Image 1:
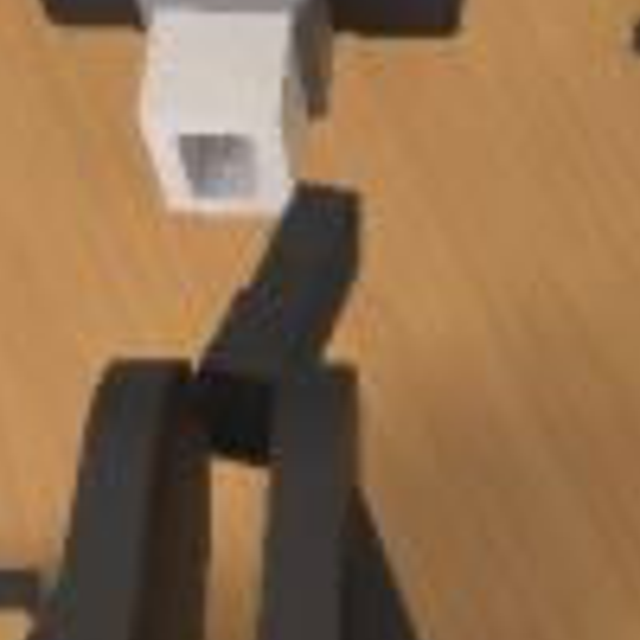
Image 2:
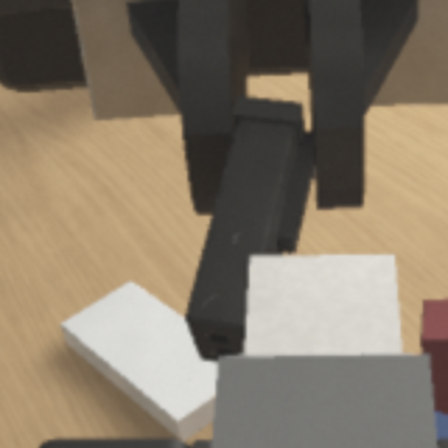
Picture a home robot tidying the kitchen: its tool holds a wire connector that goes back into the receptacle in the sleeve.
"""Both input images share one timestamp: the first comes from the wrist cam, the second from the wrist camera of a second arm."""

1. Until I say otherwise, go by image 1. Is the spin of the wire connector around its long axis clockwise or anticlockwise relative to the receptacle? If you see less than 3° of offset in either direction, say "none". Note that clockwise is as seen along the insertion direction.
none
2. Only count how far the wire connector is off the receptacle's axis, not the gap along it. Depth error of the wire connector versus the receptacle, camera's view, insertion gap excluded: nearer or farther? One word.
farther
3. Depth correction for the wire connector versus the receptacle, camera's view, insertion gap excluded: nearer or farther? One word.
nearer
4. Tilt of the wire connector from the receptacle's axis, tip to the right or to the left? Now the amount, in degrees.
Right, 14°
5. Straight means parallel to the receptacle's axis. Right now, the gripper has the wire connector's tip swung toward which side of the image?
Right
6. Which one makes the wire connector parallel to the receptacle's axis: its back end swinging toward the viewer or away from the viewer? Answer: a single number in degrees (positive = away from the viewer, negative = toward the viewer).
16
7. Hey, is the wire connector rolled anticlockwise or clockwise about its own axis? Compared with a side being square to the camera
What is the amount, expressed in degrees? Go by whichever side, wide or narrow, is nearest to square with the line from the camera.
Anticlockwise, 19°
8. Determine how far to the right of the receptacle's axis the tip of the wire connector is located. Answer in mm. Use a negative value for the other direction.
9
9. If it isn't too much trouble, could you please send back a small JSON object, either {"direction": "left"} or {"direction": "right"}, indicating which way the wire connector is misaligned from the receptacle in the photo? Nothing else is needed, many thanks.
{"direction": "right"}
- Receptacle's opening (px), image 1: (221,168)
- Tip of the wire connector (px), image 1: (331,223)
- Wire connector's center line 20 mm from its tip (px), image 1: (244,414)
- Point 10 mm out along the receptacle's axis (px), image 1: (205,286)
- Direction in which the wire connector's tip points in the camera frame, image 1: [0.24, -0.71, 0.66]
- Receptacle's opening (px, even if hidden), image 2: (323,319)
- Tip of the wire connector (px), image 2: (221,345)
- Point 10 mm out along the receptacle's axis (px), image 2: (322,228)
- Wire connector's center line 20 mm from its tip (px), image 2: (273,137)
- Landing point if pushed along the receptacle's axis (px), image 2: (220,361)
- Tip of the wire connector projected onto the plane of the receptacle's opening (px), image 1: (332,204)
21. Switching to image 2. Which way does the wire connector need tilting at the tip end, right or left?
Right
